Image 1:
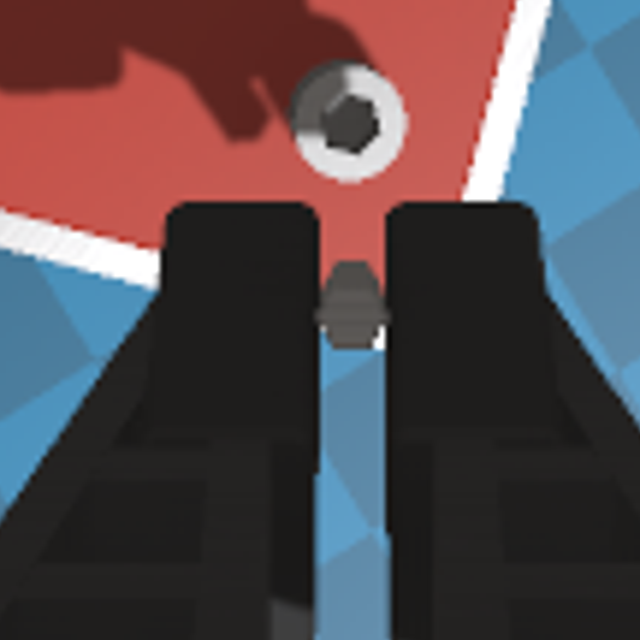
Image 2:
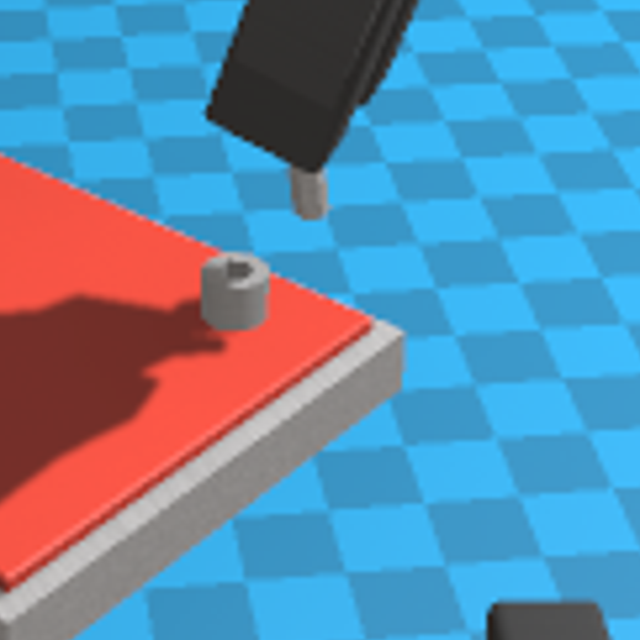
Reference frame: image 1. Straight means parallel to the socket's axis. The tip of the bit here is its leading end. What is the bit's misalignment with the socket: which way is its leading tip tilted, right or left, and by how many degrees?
Right, 5 degrees

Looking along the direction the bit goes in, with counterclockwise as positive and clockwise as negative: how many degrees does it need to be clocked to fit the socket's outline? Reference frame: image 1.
-15°

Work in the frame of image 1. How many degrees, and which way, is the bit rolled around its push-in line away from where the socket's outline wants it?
15° counterclockwise.

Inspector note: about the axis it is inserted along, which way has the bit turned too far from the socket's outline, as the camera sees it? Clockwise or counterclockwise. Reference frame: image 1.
counterclockwise

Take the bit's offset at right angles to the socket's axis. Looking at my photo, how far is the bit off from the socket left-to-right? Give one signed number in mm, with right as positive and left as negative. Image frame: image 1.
-0.8 mm

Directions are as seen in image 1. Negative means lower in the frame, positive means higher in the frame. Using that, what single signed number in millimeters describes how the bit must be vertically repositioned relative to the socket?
+9.2 mm

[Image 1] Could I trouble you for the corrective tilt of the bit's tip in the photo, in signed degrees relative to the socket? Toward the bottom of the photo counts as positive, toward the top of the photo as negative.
-6°
